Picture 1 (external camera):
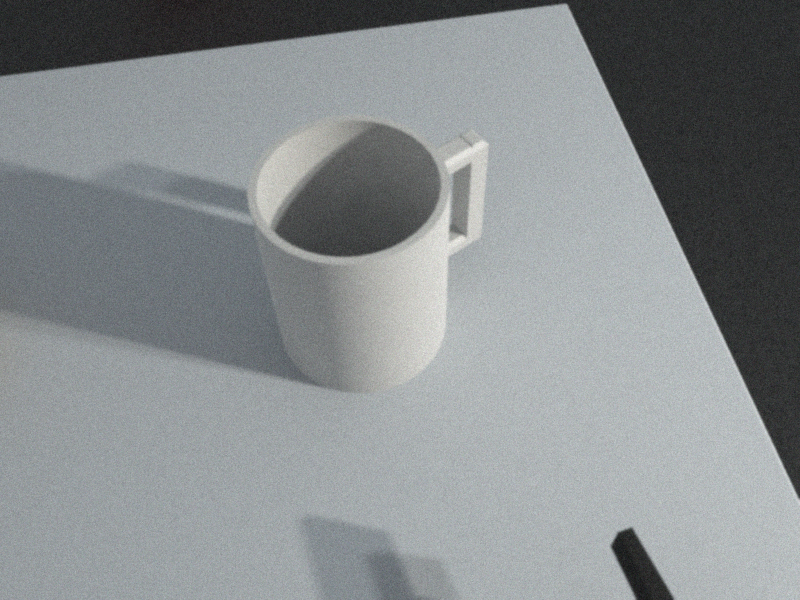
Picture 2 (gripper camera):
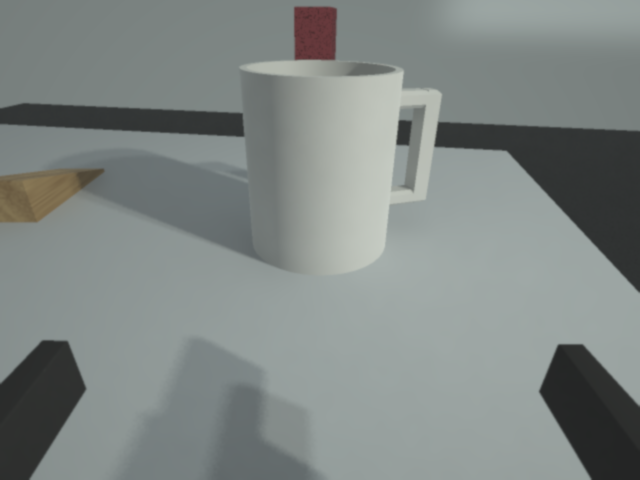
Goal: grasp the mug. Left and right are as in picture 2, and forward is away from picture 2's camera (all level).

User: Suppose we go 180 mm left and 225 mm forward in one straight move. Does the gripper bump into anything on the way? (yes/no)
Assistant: no
